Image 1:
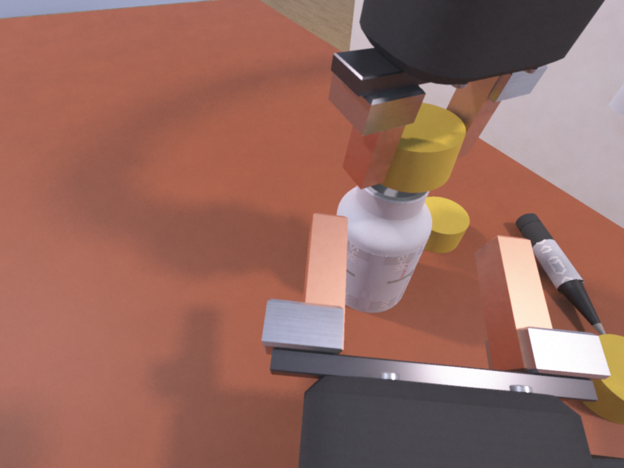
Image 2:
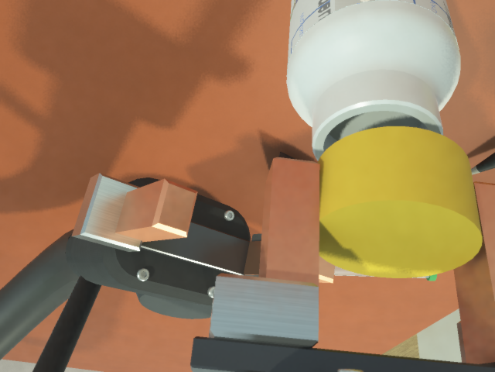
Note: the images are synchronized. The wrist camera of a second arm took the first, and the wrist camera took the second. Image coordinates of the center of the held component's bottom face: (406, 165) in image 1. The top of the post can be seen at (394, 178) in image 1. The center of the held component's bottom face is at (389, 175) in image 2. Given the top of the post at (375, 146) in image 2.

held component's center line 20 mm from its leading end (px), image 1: (416, 127)
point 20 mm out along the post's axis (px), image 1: (404, 142)
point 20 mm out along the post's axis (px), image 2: (381, 207)
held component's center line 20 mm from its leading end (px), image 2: (391, 239)
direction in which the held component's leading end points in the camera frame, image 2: [0.16, -0.81, 0.56]
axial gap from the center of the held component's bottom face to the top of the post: 0.78 cm
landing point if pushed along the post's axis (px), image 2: (386, 152)
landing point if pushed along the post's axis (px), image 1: (402, 178)
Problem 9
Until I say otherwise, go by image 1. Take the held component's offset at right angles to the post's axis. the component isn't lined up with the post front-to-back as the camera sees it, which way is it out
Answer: back, away from the camera
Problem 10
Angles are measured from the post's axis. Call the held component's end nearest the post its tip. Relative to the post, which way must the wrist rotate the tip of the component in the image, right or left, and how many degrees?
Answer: Left, 2 degrees
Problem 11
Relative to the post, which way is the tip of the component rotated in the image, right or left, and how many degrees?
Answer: Right, 2 degrees
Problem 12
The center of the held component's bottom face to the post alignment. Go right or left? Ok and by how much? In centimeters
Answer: left, 0.39 cm
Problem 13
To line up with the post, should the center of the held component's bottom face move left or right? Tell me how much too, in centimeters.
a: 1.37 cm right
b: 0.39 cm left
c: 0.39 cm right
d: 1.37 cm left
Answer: b
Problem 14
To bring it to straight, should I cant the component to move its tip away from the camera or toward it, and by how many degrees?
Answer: Tip toward the camera, 3°
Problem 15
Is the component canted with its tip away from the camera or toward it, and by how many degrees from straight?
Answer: Tip away from the camera, 3°
